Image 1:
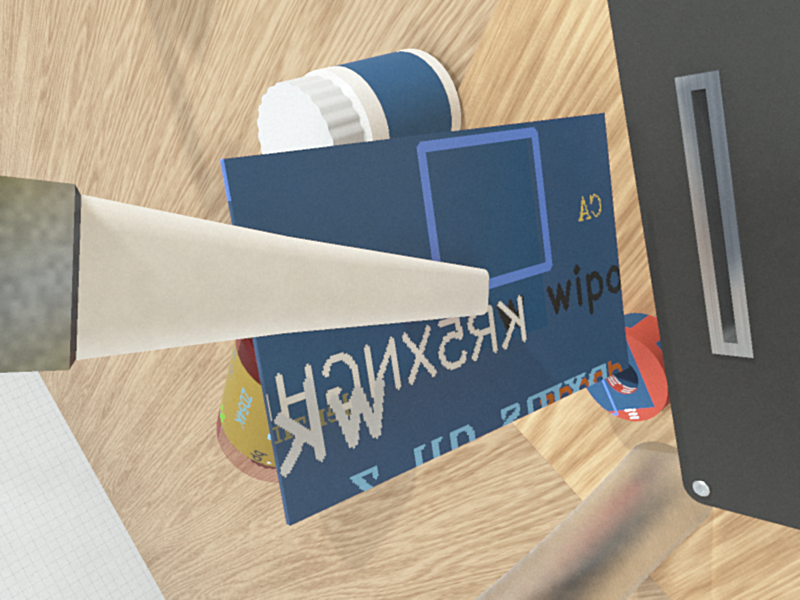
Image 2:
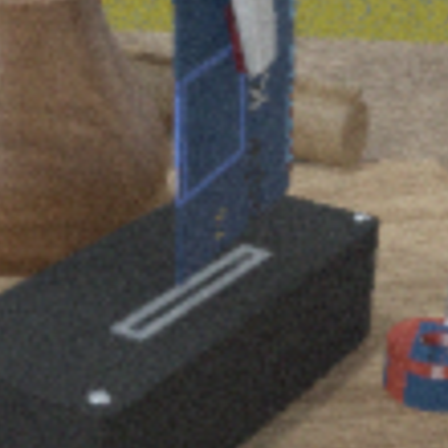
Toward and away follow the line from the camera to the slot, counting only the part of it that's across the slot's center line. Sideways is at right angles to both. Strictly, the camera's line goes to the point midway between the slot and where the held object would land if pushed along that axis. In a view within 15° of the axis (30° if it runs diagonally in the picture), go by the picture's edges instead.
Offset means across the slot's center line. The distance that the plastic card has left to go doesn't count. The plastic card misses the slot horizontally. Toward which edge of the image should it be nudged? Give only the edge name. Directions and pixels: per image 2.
left
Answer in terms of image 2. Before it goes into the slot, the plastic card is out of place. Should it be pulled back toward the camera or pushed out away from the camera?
Pushed out
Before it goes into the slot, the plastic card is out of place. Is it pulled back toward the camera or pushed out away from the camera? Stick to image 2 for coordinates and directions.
Pulled back
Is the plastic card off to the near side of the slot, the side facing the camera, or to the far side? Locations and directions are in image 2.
near
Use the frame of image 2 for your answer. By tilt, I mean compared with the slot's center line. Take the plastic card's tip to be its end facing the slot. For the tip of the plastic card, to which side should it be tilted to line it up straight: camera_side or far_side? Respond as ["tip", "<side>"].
["tip", "camera_side"]
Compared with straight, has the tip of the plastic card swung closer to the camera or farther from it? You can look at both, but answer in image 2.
farther
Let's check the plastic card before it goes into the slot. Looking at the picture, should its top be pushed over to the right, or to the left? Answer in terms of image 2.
Right
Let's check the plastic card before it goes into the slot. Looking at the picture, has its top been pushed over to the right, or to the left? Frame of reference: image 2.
Left
